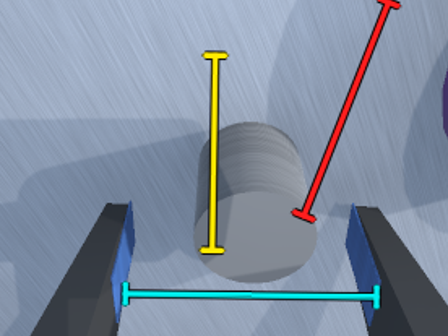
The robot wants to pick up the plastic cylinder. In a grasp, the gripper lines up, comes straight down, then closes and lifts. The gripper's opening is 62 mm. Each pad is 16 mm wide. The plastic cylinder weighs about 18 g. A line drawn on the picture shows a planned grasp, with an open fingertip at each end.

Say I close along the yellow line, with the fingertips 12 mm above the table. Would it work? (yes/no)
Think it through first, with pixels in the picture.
Open fingertips: [212, 250] and [215, 55]
Way in: clear.
The fingers overlap it by 18 mm from their tips.
Width at the pads: 28 mm
Once gripped, the pads press on it about 10° from head-on.
Weight: about 18 g
Center of mass: [251, 198], 10 mm horizontally from the middle of where it's gripped
The pads can hold that.
Answer: yes
